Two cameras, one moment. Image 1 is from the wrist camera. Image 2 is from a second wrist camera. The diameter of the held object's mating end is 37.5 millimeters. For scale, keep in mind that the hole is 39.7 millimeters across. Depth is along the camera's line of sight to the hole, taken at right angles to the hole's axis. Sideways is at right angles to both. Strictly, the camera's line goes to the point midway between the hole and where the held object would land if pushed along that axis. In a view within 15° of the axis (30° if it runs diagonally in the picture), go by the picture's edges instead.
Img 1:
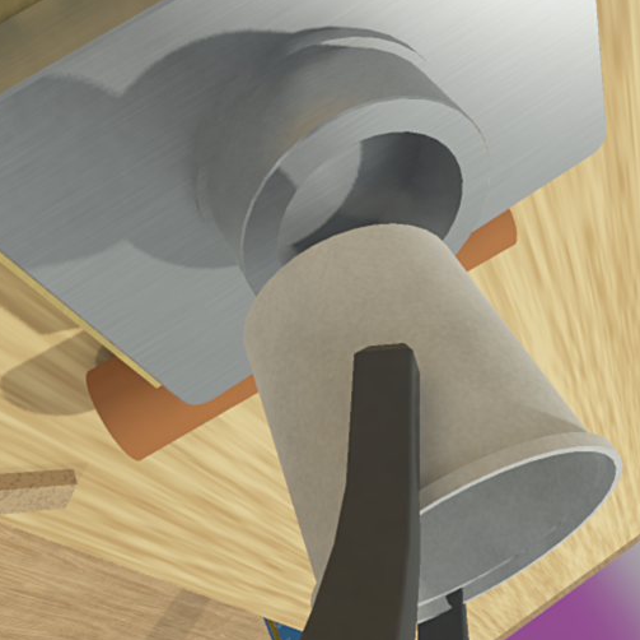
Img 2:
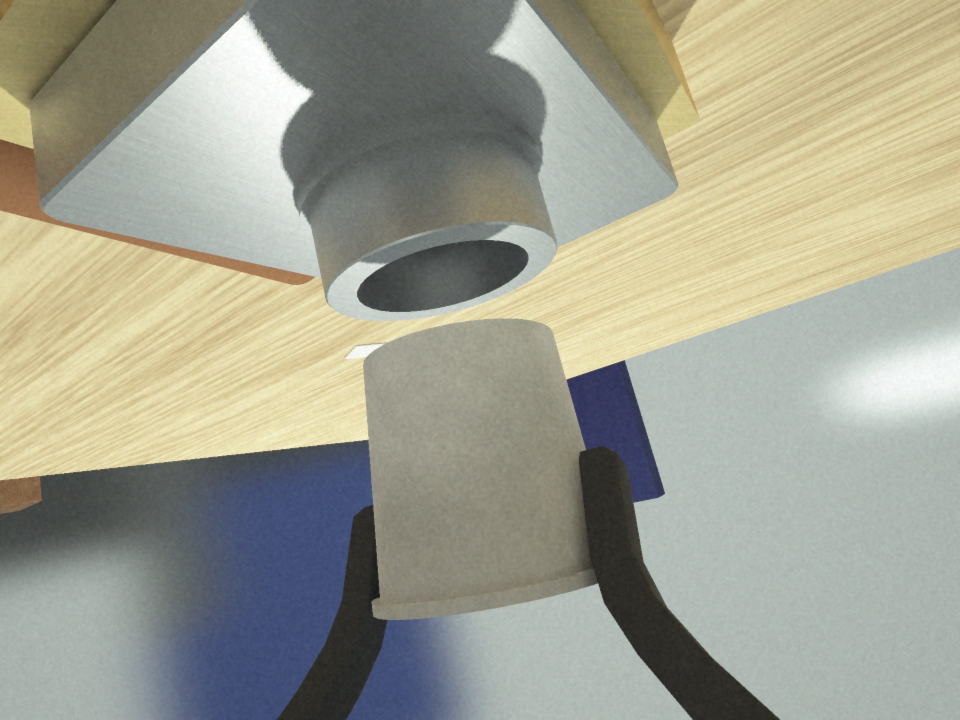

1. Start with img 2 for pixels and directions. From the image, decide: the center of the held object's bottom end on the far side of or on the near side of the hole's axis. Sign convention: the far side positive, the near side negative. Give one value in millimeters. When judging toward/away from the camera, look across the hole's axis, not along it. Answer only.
-14.4
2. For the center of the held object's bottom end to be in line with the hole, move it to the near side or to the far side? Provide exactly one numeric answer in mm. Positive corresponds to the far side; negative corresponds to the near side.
+14.4
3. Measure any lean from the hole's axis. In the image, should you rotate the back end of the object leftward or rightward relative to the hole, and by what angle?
Rightward, 4°
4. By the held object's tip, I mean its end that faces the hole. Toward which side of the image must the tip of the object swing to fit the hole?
Left
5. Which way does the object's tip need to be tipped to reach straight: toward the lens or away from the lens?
Toward the lens, by 3°.
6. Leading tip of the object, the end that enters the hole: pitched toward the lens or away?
Away
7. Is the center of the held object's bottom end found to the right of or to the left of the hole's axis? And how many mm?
left, 0.6 mm
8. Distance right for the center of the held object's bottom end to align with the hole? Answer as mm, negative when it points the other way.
+0.6
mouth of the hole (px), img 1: (374, 221)
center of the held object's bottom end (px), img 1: (353, 309)
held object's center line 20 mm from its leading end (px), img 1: (402, 404)
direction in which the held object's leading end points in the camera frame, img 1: [-0.42, -0.69, 0.58]
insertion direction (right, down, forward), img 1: [-0.48, -0.64, 0.60]
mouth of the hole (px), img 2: (444, 280)
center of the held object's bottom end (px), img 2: (459, 353)
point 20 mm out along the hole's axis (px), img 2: (464, 363)
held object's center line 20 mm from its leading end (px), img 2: (476, 454)
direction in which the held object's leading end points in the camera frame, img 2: [-0.17, -0.95, 0.26]
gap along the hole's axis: 20.6 mm
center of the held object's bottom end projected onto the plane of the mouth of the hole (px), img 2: (435, 257)
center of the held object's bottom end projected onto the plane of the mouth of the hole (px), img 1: (305, 234)
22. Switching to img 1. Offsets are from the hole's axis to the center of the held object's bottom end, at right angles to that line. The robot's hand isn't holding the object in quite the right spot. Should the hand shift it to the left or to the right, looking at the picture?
It should shift it to the right.
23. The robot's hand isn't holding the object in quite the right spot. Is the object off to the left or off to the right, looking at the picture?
It's off to the left.
